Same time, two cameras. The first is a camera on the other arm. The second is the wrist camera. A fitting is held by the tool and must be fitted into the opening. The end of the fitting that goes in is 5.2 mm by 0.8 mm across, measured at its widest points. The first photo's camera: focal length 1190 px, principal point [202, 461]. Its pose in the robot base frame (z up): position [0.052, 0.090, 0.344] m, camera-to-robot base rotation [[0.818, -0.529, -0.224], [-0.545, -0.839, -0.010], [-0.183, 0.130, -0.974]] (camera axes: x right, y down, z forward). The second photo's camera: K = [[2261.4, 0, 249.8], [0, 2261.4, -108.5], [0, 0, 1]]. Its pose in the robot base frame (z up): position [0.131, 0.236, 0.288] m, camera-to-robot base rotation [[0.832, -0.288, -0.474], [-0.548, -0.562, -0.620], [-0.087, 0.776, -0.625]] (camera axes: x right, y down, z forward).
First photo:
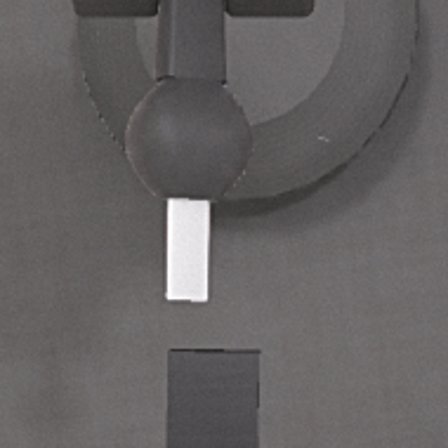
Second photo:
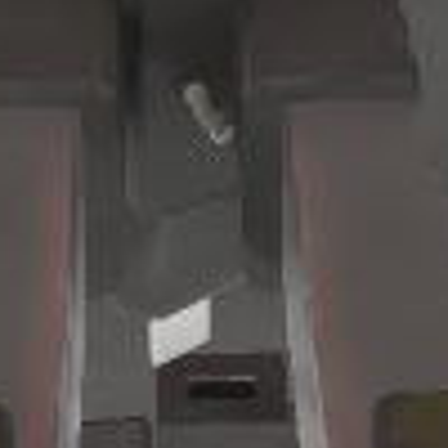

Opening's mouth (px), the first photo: [214, 350]
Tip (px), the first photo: [187, 299]
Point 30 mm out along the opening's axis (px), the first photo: [218, 90]
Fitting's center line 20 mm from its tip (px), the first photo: [190, 127]
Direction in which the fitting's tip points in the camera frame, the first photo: [-0.02, 0.99, 0.12]
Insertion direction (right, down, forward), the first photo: [-0.01, 0.99, 0.15]
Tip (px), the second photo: [180, 349]
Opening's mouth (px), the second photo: [221, 388]
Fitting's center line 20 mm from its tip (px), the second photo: [179, 219]
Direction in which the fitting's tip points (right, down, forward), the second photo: [-0.02, 0.64, 0.77]
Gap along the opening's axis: 6 mm
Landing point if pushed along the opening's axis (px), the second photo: [180, 382]
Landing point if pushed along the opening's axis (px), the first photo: [186, 350]
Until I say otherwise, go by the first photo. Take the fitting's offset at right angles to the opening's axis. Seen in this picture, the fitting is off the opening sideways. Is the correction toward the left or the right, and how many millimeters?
Toward the right, 3 mm
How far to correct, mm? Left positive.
-3 mm
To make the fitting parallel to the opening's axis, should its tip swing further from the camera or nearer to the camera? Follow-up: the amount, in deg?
1° further
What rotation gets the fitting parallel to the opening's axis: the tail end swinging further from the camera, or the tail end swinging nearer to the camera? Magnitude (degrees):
1° nearer
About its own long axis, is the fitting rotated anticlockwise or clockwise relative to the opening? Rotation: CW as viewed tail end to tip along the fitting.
Anticlockwise
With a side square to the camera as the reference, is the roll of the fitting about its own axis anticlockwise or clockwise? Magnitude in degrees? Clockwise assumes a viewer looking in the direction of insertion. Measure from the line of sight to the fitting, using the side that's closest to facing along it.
24° anticlockwise
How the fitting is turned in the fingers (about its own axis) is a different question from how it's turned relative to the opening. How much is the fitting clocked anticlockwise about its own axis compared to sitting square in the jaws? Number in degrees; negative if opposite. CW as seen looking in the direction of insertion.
28
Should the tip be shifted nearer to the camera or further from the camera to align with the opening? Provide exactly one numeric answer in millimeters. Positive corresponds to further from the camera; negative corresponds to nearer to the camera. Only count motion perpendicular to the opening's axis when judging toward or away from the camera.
-1
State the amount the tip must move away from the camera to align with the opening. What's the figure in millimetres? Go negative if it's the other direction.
-1
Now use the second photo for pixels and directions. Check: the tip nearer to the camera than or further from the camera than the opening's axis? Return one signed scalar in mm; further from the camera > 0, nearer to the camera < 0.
1
